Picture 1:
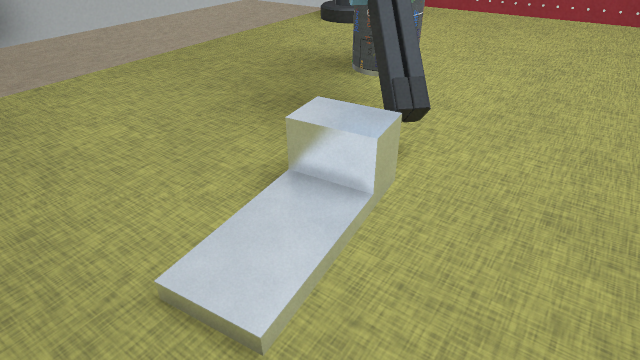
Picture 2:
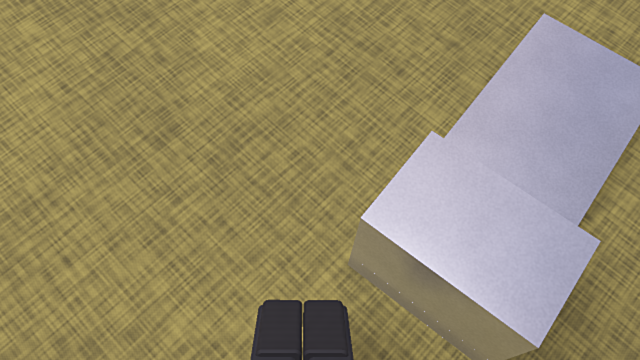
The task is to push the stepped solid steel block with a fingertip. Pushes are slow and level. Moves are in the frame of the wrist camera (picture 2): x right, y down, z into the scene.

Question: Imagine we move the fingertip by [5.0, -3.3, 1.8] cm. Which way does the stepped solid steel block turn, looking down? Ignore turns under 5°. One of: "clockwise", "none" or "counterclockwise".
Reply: none

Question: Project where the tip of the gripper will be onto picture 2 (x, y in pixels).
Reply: [476, 206]

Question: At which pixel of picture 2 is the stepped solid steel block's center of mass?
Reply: [496, 199]

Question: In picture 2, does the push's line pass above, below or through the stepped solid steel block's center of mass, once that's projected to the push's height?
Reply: Through it
